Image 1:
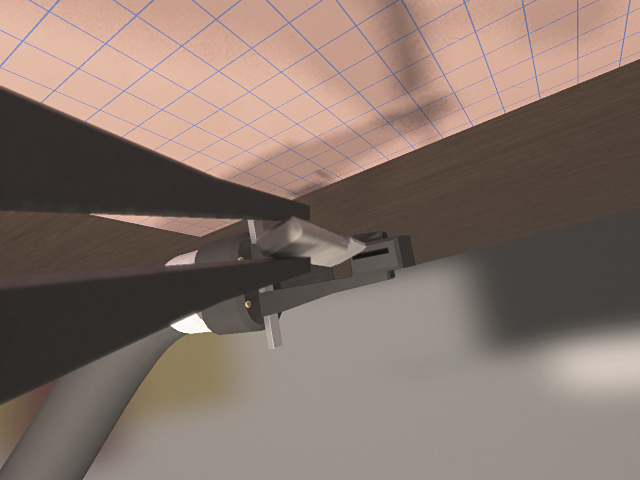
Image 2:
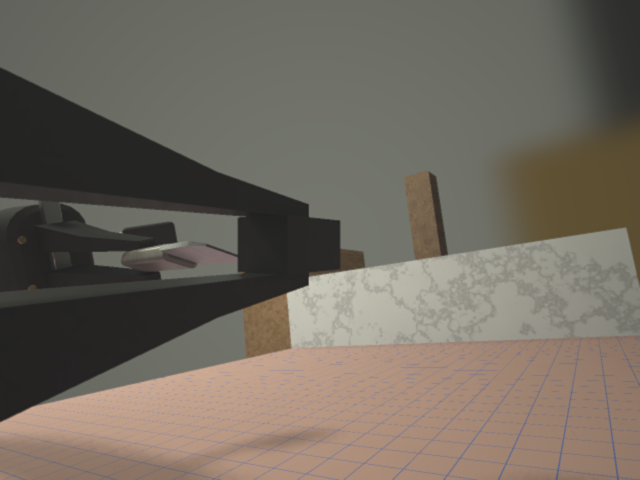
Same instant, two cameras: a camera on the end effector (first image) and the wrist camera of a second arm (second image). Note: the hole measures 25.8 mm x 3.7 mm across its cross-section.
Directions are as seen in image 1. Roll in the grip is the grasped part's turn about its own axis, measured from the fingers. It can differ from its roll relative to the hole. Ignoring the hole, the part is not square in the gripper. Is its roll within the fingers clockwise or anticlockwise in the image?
Anticlockwise
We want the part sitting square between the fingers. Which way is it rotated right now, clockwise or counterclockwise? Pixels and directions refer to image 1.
Right now it's rotated counterclockwise, by 29°.
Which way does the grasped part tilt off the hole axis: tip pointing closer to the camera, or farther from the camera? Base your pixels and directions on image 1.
Farther
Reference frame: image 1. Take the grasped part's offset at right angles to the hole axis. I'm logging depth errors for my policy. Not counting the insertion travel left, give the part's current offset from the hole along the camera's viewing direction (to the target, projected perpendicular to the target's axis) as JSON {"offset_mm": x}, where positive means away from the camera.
{"offset_mm": 3.5}
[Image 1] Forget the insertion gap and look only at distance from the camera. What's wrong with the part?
Too far from the camera.
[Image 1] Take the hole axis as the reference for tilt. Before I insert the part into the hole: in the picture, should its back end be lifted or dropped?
Dropped
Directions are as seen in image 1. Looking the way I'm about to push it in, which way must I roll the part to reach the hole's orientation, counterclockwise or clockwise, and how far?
Clockwise, 19°.
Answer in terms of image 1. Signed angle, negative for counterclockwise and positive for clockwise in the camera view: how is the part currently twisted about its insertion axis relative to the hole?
-19°
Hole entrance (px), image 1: x=369, y=253
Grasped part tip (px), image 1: x=350, y=256
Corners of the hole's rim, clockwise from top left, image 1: x=351, y=254, x=387, y=247, x=389, y=253, x=352, y=260
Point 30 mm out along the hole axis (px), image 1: x=347, y=256
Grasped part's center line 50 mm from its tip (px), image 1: x=323, y=248
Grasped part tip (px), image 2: x=222, y=250
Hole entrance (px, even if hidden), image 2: x=262, y=250
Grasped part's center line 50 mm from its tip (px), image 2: x=172, y=257
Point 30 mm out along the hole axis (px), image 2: x=211, y=250
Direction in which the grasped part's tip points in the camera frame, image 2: [0.69, -0.08, -0.72]
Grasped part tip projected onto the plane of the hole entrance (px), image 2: x=256, y=251
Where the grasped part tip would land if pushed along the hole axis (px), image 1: x=364, y=254
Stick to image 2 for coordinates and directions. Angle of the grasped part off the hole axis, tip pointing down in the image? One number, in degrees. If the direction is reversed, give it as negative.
-4
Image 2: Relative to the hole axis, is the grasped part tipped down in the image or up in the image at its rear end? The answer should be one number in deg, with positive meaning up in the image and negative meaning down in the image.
-4
